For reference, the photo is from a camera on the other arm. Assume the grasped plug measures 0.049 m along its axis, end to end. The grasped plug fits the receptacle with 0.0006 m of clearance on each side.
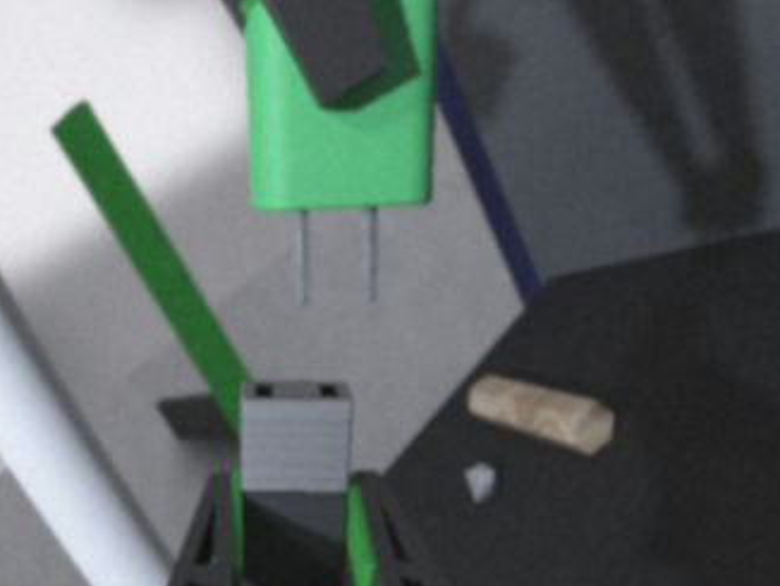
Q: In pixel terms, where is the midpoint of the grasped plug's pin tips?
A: (336, 301)
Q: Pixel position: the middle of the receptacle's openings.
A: (296, 390)
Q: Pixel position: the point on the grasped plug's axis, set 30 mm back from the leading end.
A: (335, 134)
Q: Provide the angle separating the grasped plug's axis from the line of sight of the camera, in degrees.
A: 80 degrees
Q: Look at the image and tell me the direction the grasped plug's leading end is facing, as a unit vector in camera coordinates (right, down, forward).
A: [0.05, 0.95, 0.32]
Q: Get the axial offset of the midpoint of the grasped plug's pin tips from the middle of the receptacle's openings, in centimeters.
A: 1.69 cm
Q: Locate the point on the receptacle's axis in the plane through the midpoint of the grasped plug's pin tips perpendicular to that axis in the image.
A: (298, 304)
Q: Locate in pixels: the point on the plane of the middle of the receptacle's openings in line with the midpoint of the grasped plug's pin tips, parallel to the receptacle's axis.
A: (333, 384)
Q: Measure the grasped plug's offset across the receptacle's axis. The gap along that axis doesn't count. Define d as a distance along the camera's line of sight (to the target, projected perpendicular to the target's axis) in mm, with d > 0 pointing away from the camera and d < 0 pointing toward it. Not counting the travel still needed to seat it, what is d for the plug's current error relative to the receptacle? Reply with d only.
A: 4.3
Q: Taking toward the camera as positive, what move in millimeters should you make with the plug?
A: 4.3 mm
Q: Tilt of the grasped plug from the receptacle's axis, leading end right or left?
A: Right
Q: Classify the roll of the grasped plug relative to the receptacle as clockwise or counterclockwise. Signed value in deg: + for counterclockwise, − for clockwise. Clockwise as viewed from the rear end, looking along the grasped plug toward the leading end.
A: +5
